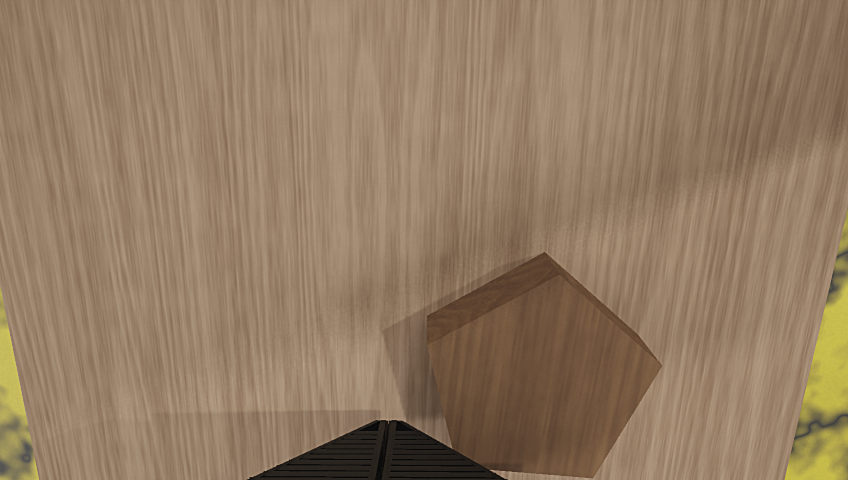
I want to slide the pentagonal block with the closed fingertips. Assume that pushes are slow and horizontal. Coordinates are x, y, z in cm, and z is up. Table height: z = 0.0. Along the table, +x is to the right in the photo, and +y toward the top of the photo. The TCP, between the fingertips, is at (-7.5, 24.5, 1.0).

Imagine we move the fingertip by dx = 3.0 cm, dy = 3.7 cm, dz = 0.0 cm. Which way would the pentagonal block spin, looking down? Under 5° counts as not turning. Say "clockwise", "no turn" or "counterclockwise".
clockwise
